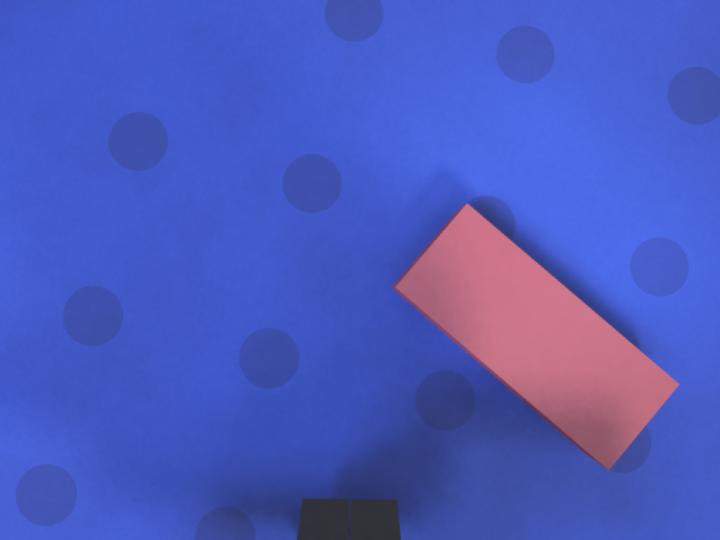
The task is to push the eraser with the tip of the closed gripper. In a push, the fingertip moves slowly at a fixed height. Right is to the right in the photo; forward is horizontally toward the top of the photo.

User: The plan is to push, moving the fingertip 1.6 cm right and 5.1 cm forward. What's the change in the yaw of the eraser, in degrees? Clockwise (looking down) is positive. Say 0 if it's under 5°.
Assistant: 30

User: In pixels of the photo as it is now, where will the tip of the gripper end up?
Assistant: (428, 275)

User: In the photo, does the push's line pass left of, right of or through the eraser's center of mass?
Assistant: Left of it
